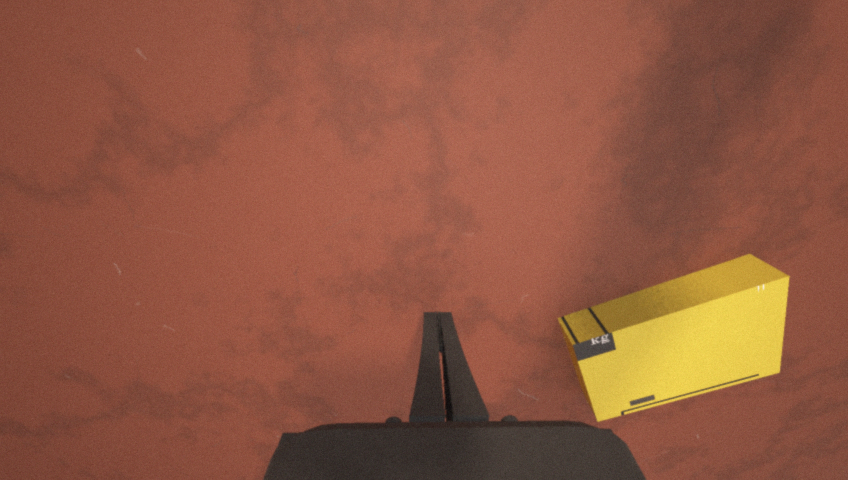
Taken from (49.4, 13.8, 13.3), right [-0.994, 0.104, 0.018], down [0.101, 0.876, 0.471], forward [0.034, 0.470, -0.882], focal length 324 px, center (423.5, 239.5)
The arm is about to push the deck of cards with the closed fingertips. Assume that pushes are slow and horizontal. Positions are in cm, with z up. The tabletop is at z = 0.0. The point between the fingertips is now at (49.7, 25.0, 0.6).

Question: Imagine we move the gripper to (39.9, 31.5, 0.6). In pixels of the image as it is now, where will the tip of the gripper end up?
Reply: (610, 383)

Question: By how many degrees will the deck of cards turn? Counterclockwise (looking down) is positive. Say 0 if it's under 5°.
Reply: 26
